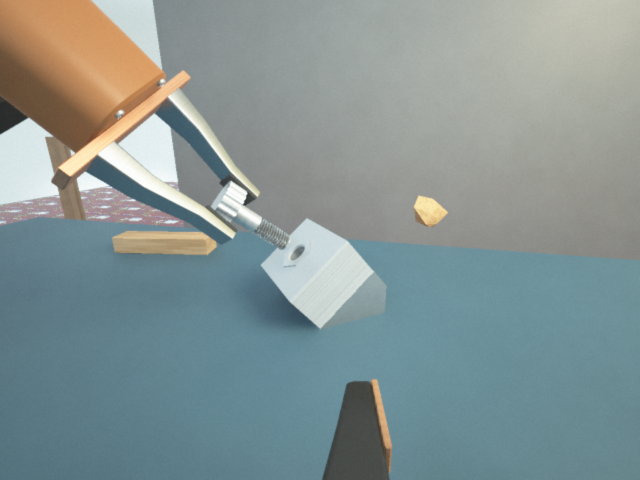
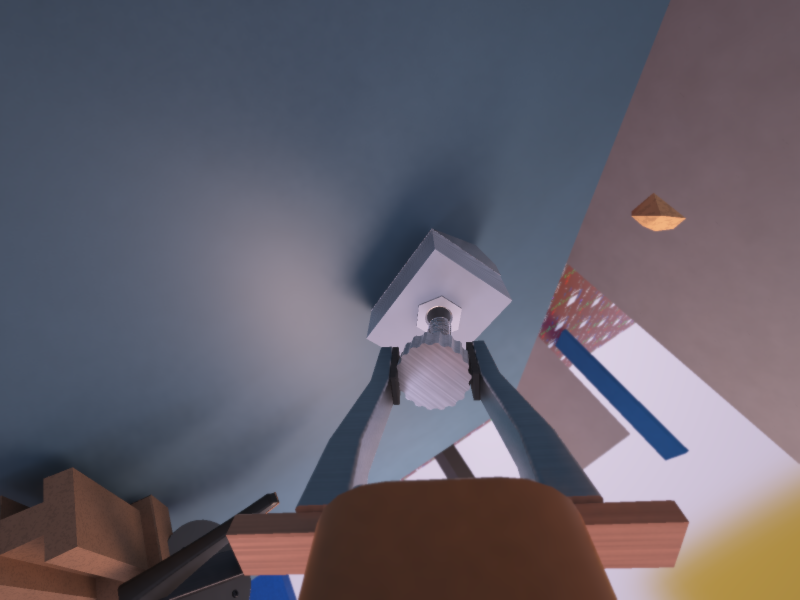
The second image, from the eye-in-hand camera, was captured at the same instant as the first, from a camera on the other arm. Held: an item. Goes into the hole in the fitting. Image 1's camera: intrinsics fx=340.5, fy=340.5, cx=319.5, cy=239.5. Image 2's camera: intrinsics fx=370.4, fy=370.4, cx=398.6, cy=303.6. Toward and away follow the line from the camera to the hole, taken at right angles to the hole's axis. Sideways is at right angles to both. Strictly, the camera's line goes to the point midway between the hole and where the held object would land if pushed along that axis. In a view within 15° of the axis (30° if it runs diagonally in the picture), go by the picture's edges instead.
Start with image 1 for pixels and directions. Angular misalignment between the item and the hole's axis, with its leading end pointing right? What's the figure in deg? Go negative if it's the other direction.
+12
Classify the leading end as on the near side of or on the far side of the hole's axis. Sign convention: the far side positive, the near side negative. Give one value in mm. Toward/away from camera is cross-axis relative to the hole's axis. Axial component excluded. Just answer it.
+0.6
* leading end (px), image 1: [286, 243]
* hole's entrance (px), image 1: [296, 252]
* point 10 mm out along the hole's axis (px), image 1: [287, 243]
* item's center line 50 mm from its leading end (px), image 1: [221, 202]
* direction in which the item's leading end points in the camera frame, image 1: [0.76, 0.50, 0.42]
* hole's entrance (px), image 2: [438, 317]
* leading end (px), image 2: [440, 327]
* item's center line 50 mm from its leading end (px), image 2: [433, 374]
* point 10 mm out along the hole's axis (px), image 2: [440, 328]
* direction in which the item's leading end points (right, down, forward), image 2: [0.16, -0.31, 0.94]
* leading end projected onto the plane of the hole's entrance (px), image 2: [438, 316]
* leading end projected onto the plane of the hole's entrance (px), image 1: [295, 252]
